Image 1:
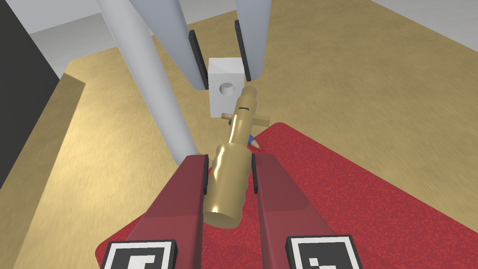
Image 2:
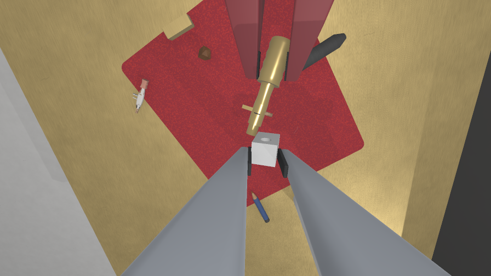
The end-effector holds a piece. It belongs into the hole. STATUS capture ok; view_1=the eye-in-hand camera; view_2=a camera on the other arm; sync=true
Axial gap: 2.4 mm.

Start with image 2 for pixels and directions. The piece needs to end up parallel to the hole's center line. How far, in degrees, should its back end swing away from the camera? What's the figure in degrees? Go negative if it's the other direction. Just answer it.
-11
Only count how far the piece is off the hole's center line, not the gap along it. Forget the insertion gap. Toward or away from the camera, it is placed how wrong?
Too far away from the camera
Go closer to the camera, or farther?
Closer.
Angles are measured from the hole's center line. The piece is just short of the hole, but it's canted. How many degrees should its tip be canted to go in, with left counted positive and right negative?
-15°
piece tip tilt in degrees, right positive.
-15
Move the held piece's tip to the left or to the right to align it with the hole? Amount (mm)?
Right, 10.9 mm
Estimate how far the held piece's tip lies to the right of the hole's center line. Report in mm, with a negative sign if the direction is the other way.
-10.9
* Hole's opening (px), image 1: (227, 89)
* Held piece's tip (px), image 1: (249, 91)
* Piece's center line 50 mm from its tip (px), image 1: (228, 181)
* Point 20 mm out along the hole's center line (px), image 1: (227, 113)
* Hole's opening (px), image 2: (265, 139)
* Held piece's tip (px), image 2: (250, 134)
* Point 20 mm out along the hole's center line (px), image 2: (268, 111)
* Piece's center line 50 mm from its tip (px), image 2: (274, 65)
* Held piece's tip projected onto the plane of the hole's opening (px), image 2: (250, 137)
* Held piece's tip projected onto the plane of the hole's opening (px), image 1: (249, 88)
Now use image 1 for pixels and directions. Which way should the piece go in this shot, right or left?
It should go left.
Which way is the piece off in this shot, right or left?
It's off to the right.
